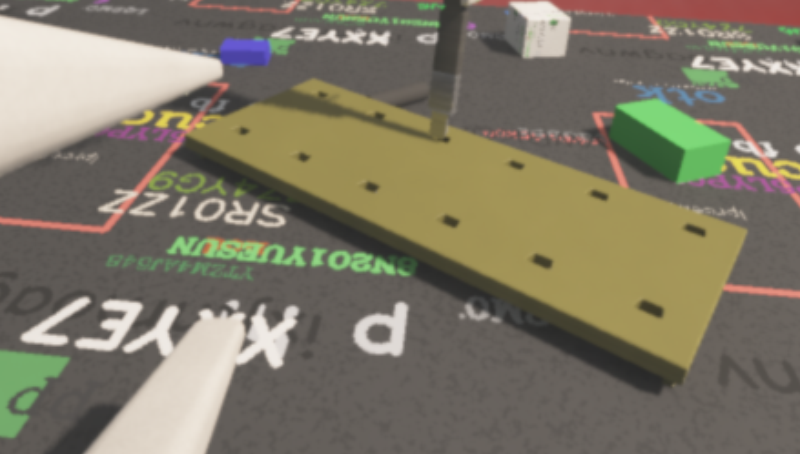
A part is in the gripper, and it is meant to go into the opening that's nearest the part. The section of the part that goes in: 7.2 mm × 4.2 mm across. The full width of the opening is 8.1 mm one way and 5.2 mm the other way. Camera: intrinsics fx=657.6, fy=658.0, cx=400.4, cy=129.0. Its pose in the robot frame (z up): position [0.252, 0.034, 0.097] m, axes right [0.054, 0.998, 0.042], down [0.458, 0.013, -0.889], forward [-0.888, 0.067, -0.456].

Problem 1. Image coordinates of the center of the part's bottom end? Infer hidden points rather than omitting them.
[438, 136]

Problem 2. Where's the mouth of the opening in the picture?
[441, 137]

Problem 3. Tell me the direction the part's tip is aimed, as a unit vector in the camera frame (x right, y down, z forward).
[-0.10, 0.92, 0.37]

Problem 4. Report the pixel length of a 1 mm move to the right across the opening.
2.4

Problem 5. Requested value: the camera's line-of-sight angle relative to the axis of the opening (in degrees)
62.4 degrees

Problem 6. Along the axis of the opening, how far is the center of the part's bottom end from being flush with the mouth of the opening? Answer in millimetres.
1.4 mm

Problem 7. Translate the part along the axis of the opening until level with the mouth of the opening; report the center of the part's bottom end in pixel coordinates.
[438, 140]

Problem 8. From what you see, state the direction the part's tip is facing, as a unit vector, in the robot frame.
[0.09, -0.06, -0.99]

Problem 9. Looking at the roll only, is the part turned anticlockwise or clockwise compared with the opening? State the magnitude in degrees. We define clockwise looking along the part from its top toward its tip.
Unclear from this view: somewhere between 23.0 degrees clockwise and 26.0 degrees anticlockwise. A closer look or another angle would help.

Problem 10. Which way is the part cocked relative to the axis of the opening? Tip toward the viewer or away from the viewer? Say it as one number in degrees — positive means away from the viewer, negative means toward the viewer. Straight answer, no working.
-5.8

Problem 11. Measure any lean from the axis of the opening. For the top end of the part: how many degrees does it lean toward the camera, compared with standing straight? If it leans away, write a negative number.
-5.8°

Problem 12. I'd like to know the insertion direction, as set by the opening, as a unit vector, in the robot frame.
[0.00, 0.00, -1.00]

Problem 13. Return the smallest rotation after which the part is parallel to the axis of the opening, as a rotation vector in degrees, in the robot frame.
[4, 5, 0]

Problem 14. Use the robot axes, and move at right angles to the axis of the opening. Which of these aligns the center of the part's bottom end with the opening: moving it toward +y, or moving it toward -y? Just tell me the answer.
+y

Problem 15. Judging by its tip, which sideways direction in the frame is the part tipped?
Left

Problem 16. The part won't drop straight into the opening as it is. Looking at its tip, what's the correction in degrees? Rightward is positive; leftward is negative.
+2.8°

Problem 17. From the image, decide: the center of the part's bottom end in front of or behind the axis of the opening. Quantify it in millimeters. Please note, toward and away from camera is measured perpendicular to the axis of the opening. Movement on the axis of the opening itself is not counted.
In front, 2.1 mm
